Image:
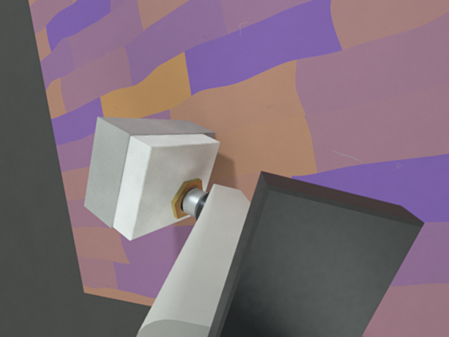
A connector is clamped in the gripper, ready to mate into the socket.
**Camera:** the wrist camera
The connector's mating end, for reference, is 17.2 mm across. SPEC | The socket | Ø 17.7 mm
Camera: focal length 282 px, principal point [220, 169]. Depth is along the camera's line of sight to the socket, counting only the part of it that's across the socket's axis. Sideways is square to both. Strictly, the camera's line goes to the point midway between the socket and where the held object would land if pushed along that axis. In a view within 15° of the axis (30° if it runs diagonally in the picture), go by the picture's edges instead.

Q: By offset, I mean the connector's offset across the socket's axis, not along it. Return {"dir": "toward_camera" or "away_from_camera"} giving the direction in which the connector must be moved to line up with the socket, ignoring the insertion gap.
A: {"dir": "away_from_camera"}
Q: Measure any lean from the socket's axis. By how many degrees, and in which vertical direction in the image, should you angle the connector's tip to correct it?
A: 5° up
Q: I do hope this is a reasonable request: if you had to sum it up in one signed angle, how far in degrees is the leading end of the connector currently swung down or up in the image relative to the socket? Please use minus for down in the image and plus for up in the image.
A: -5°
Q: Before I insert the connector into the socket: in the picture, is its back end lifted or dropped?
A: Lifted
